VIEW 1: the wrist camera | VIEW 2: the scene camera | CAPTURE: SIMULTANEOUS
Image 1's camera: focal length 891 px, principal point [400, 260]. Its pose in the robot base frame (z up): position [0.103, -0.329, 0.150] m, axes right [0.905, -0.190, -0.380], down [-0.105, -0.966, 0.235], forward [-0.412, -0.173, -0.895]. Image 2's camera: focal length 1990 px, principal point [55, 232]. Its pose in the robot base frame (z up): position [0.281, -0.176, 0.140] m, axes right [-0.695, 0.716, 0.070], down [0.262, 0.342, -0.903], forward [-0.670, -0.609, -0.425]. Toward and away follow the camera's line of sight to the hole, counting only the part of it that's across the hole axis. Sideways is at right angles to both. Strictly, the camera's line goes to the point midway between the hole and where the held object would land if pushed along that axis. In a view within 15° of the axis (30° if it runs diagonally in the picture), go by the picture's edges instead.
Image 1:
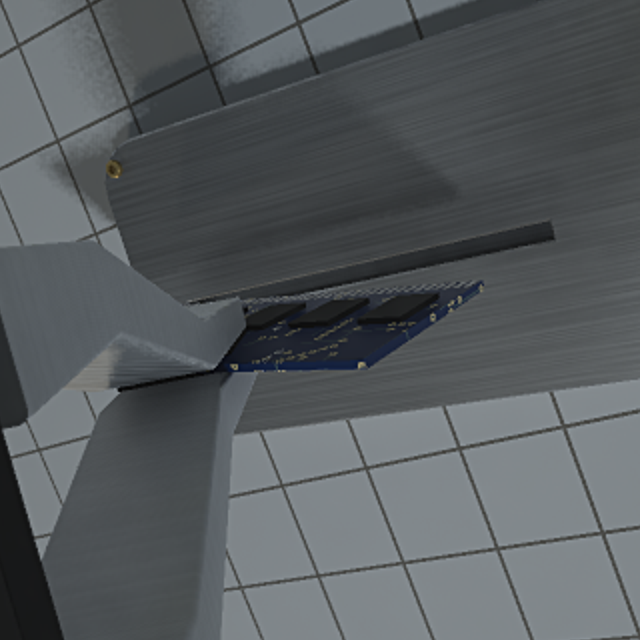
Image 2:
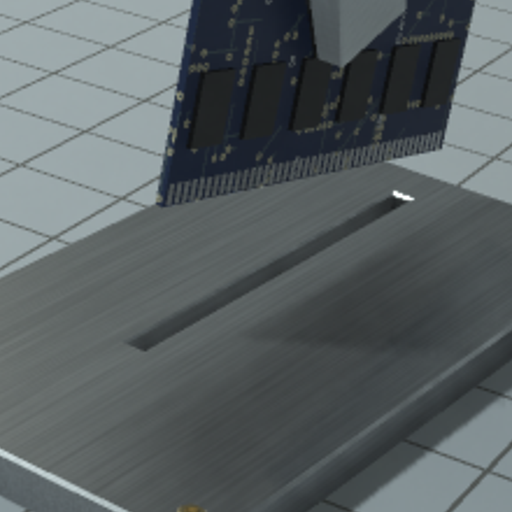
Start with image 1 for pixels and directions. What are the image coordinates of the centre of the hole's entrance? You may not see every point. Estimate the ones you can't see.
[352, 274]

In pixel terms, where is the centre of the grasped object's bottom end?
[291, 299]

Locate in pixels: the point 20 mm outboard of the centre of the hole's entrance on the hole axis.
[308, 300]

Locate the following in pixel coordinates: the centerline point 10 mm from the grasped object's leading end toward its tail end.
[260, 314]

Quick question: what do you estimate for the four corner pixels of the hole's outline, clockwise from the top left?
[188, 302], [548, 221], [553, 240], [193, 318]

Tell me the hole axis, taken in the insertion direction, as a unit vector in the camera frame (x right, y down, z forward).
[0.38, -0.23, 0.89]

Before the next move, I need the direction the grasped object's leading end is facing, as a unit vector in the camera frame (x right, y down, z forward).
[0.50, -0.26, 0.83]

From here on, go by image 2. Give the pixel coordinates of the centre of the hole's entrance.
[280, 264]

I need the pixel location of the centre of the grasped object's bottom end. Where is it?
[310, 175]

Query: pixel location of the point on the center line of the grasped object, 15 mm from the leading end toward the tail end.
[327, 94]

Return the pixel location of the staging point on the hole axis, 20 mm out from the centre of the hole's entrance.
[293, 161]

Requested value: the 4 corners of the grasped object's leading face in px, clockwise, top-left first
[162, 203], [428, 148], [435, 151], [170, 206]

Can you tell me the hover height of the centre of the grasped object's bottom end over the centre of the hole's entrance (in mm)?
15.5 mm

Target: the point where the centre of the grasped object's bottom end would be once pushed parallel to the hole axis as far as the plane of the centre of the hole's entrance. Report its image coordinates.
[300, 253]

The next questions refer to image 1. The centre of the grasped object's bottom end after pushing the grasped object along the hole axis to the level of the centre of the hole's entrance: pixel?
[327, 279]

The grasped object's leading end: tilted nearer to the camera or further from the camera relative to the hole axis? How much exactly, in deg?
Nearer, 7.5 deg

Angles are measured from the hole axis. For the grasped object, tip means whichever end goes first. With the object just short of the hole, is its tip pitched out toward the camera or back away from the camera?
Out toward the camera

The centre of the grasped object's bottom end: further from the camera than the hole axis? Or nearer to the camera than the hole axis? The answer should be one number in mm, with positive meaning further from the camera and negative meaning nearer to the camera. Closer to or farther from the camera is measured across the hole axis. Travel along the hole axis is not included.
6.1

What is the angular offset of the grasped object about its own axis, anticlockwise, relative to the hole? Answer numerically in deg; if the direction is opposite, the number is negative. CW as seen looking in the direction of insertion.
-4.7

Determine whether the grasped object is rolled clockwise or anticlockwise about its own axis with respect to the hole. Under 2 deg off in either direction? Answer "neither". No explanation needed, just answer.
Clockwise
